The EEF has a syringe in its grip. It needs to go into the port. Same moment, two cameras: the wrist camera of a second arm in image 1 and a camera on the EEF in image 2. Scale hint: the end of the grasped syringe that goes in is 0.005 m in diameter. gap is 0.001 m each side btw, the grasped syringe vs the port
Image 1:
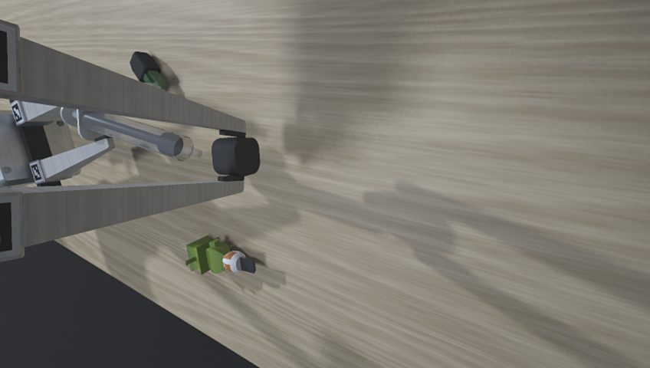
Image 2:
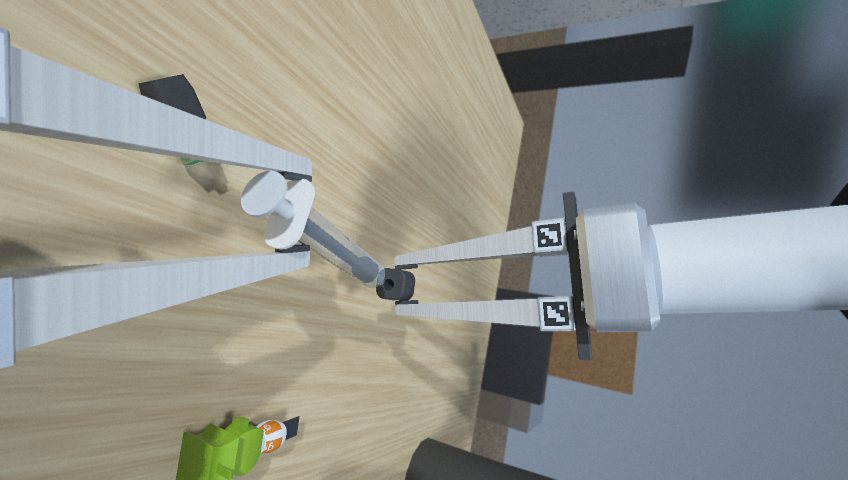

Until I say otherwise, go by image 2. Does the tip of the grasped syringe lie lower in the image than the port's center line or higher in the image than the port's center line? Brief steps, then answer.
Leading end at x=381, y=281, port at x=388, y=284
Gap along the axis ≈ 15.4 mm
Pushed straight in, it lands at x=393, y=283
Its miss has a component of 2.0 px up in the image
Scale that way ≈ 1.65 px/mm
Offset = 2.0 / 1.65 = 1.2 mm
=> Higher

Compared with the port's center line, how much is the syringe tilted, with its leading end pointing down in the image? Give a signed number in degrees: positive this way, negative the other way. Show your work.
Leading end at x=381, y=281
50 mm back along its center line: x=339, y=250
If it were straight, that would be at x=328, y=274
The difference has a component of 25.3 px up in the image
At about 2.19 px/mm, that's 25.3 / 2.19 = 11.6 mm
Its tail end leans asin(11.6 / 50) = 13° that way, so its leading end points down in the image
=> 13

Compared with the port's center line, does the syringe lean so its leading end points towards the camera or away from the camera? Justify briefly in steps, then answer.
Leading end at x=381, y=281
50 mm back along its center line: x=339, y=250
If it were straight, that would be at x=328, y=274
The difference has a component of 5.1 px towards the camera
At about 1.82 px/mm, that's 5.1 / 1.82 = 2.8 mm
Its tail end leans asin(2.8 / 50) = 3° that way, so its leading end points away from the camera
=> Away

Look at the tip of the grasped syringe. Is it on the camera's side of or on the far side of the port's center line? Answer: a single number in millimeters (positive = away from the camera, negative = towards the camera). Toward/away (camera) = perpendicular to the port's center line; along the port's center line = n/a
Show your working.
Image 2: leading end at x=381, y=281, port at x=388, y=284
Image 1: leading end at x=199, y=153, port at x=225, y=156
Let g be the gap along the axis, d the offset away from image 2's camera, and s the offset downward in image 2
s ≈ -1.2 mm
In image 2 it looks 4.6 mm out along the axis: 0.46 g + 0.89 d = 4.6
In image 1 it looks 13.3 mm out along the axis: 0.73 g - 0.68 d - 0.11 s = 13.3
Solving: g = 15.4 mm, d = -2.8 mm
=> -2.8
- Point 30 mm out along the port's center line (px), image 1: x=185, y=154
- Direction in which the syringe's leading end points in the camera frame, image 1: [0.91, 0.29, -0.31]
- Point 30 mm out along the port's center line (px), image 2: x=363, y=281
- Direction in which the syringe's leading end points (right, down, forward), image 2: [0.29, 0.38, 0.88]
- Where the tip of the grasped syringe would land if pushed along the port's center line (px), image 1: x=221, y=154
